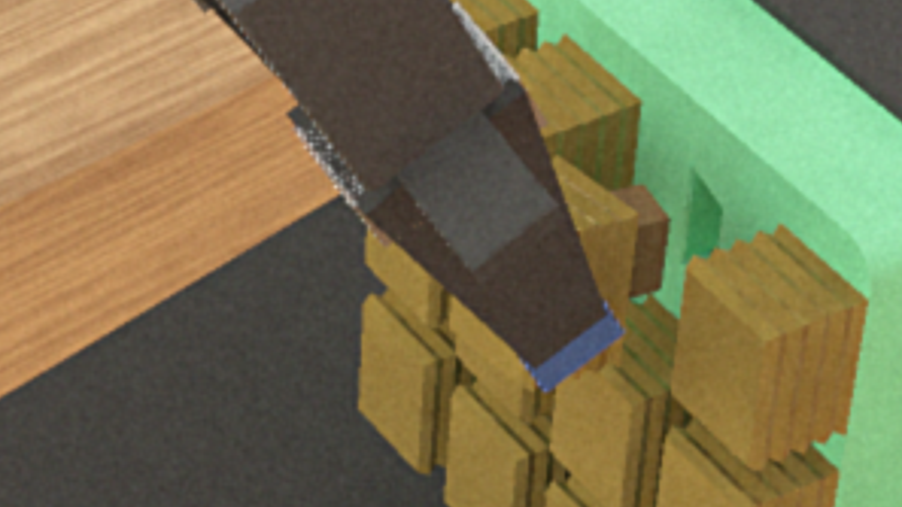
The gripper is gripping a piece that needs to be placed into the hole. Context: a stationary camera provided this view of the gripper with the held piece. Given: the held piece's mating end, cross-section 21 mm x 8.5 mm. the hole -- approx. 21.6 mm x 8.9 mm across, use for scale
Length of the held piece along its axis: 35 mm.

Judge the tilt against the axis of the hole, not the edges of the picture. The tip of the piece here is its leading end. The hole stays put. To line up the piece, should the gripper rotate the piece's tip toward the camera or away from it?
Rotate the tip 5° toward the camera.
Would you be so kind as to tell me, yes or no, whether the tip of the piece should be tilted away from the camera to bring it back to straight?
No
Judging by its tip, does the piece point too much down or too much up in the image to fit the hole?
down
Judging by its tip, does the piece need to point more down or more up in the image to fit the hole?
up
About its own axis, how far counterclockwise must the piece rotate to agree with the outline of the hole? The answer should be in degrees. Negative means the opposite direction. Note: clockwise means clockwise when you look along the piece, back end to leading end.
-7
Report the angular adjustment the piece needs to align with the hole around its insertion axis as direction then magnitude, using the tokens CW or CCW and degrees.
CW 7
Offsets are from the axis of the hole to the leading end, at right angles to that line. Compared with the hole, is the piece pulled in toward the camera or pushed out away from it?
Pulled in
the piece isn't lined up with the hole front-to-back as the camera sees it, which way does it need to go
back, away from the camera
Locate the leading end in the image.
[652, 244]
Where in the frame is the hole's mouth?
[701, 228]
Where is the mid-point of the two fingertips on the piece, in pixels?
[521, 283]
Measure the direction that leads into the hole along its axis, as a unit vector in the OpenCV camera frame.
[0.88, -0.33, 0.33]
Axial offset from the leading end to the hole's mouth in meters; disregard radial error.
0.0122 m
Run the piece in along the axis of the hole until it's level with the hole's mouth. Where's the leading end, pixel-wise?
[707, 223]
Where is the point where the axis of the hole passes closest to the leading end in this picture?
[646, 249]
